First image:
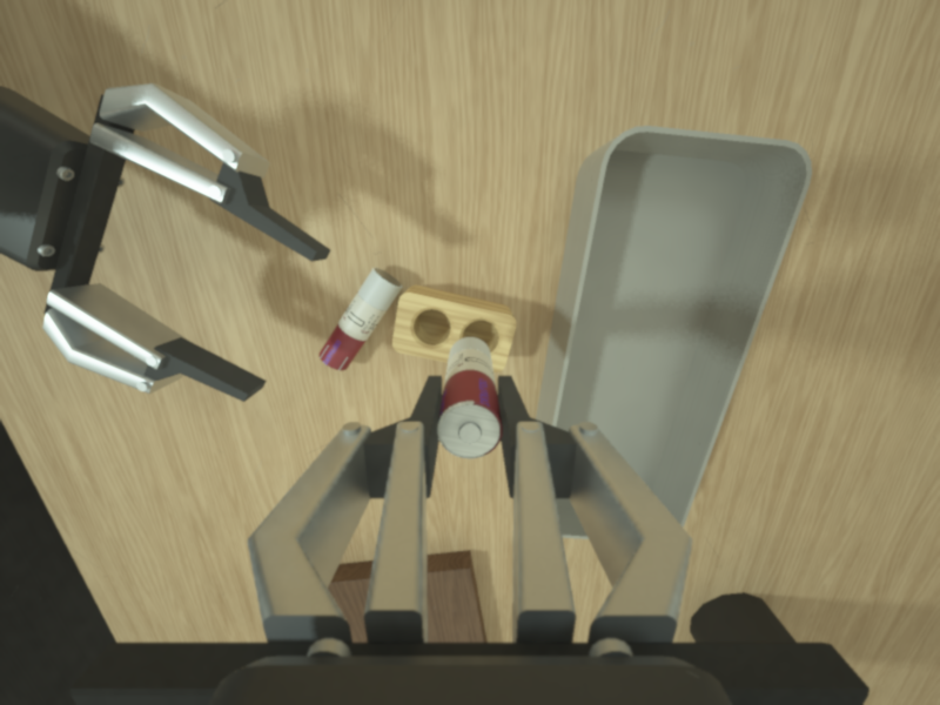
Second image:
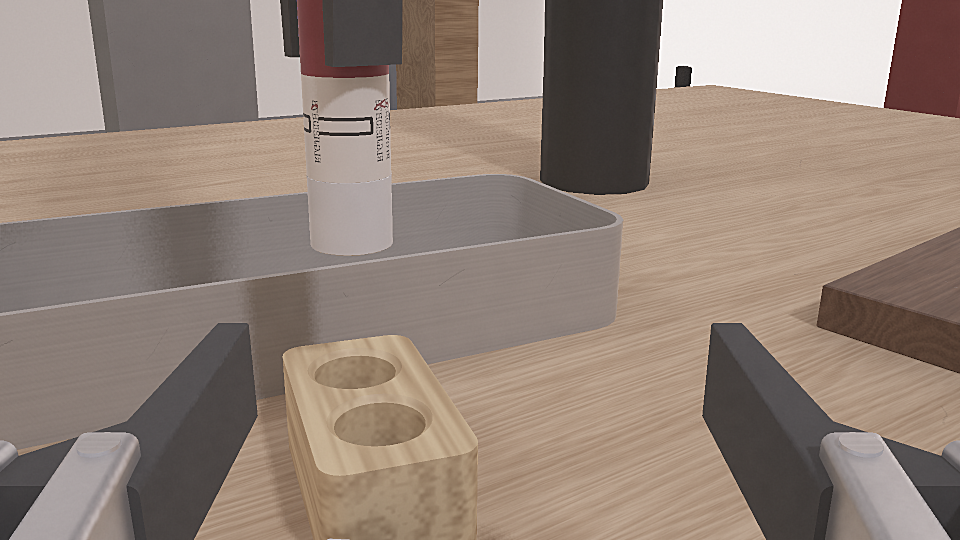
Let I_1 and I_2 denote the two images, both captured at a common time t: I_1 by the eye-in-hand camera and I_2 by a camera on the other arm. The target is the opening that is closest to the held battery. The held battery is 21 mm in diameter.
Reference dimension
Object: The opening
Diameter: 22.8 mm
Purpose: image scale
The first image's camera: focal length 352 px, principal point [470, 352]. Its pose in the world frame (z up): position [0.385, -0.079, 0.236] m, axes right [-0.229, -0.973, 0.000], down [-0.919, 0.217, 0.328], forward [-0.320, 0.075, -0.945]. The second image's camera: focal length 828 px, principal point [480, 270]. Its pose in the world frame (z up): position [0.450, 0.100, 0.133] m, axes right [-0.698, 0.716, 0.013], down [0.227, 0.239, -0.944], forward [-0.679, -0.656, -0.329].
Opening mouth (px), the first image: [480, 338]
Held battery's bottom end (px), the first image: [469, 356]
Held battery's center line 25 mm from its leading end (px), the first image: [469, 376]
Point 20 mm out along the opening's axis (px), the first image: [481, 349]
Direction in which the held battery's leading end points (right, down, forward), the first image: [0.00, -0.33, 0.94]
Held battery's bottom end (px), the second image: [352, 244]
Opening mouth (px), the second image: [355, 367]
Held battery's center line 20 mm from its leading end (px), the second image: [349, 167]
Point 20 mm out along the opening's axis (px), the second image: [352, 301]
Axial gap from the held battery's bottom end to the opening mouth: 38.5 mm
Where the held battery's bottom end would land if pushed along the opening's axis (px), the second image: [357, 378]
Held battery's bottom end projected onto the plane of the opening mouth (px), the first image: [469, 335]
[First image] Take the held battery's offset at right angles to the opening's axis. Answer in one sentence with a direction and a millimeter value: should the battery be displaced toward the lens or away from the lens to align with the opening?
It should be displaced 2.7 mm away from the lens.
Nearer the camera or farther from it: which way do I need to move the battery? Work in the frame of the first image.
Farther from it.
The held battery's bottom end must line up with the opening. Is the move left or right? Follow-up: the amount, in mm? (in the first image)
6.5 mm right
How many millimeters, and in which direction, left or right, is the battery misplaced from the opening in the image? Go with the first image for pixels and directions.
6.5 mm, left
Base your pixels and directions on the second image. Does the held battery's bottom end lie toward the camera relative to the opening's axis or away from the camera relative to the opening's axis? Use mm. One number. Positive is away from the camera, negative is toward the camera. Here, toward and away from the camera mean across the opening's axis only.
-7.0
